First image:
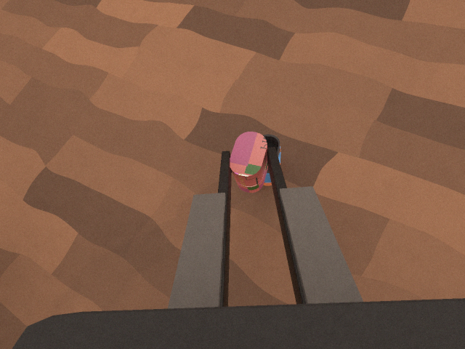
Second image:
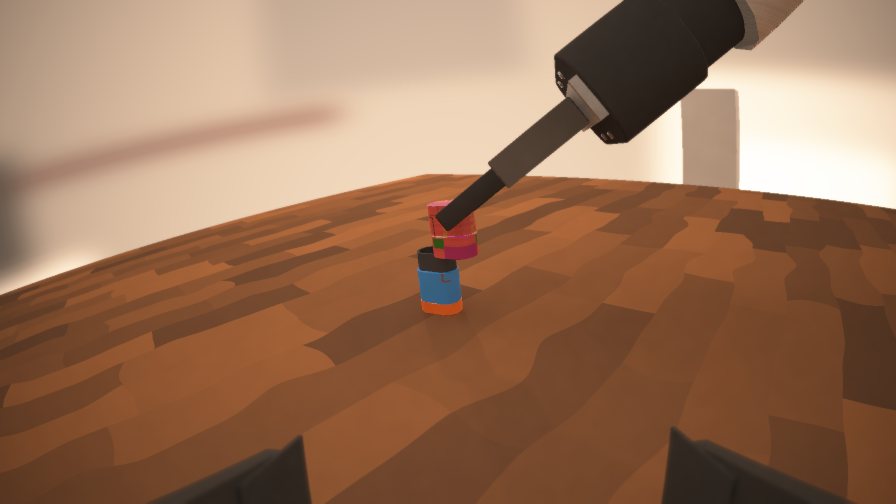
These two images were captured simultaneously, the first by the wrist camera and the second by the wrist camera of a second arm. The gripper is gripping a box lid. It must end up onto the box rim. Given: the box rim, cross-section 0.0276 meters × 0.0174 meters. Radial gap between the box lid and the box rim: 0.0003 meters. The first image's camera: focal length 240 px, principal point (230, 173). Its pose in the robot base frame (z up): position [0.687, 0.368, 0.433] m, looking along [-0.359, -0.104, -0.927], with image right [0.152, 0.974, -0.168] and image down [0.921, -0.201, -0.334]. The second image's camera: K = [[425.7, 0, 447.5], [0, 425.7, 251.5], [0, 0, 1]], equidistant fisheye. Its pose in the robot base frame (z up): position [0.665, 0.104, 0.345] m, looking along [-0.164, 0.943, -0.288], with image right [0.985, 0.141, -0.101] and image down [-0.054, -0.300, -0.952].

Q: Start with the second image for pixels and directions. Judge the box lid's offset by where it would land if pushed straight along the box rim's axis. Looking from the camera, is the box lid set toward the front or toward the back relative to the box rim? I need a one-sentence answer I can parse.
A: It is set toward the front.

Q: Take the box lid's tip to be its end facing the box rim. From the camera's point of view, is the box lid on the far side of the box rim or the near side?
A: The near side

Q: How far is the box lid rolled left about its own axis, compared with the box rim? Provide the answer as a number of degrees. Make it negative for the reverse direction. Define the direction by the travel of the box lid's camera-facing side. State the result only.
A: 2.9

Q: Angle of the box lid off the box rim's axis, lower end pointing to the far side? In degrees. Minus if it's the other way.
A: -0.8

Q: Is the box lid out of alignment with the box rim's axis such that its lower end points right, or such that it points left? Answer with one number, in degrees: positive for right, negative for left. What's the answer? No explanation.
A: 1.5

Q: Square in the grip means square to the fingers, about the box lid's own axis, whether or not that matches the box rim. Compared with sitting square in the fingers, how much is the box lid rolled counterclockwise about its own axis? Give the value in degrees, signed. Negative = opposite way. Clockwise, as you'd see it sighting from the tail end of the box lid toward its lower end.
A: -19.6

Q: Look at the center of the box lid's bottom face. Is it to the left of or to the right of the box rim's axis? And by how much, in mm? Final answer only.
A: right, 13.5 mm

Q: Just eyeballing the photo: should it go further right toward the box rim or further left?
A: It should go further left.
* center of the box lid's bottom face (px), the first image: (252, 173)
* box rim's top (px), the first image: (267, 150)
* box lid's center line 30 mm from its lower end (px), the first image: (248, 156)
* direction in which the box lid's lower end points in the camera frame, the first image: [0.16, 0.36, 0.92]
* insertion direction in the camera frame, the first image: [0.17, 0.33, 0.93]
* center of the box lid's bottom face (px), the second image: (456, 254)
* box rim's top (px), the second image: (435, 250)
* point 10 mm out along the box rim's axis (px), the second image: (434, 236)
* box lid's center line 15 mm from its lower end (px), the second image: (453, 232)
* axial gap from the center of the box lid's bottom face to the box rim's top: 0.6 mm
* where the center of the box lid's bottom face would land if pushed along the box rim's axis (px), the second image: (456, 255)
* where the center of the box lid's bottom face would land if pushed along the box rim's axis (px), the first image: (252, 173)

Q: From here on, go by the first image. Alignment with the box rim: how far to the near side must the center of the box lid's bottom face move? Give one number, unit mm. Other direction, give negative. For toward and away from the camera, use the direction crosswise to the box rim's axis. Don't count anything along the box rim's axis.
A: -17.2

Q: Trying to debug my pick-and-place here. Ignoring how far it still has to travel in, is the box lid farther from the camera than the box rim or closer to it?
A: Closer
